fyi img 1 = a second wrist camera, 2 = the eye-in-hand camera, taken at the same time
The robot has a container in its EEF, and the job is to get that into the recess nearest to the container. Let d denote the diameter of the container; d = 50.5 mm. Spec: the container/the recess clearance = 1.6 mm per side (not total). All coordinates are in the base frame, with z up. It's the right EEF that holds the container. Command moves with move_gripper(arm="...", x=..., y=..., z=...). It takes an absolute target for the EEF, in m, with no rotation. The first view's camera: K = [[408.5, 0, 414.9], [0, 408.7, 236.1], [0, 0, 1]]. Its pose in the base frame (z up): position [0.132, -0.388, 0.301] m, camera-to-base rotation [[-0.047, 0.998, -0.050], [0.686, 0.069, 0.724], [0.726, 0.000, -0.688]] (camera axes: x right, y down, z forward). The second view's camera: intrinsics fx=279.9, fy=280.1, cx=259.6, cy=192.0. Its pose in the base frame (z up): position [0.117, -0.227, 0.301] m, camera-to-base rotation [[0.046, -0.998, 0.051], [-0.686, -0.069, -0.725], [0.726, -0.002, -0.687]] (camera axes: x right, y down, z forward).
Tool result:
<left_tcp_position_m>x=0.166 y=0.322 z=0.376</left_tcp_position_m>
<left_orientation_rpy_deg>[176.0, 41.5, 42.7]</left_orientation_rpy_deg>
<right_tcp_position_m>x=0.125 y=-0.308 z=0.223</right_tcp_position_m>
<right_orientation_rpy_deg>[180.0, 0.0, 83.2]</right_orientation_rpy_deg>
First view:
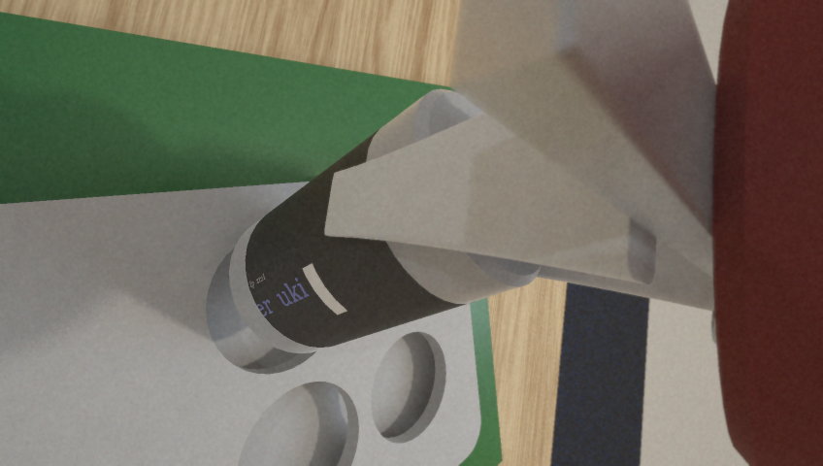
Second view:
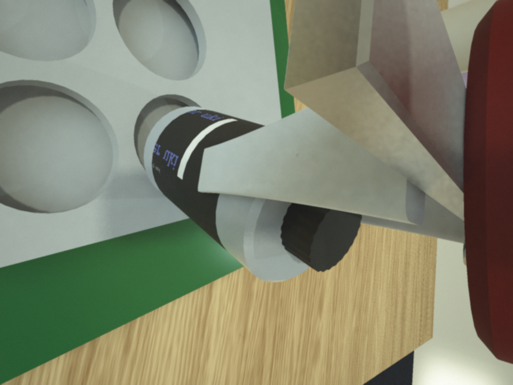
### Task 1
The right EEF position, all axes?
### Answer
x=0.125 y=-0.308 z=0.223
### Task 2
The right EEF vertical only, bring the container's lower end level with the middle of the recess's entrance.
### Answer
move_gripper(arm="right", x=0.125, y=-0.308, z=0.213)
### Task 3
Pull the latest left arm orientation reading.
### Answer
[176.0, 41.5, 42.7]
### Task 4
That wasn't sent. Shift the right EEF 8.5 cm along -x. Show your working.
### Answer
Now at x=0.125 y=-0.308 z=0.223
Move by x=-0.085 y=0.000 z=0.000
x: 0.125 - 0.085 = 0.040
y: -0.308 + 0.000 = -0.308
z: 0.223 + 0.000 = 0.223
=> move_gripper(arm="right", x=0.040, y=-0.308, z=0.223)
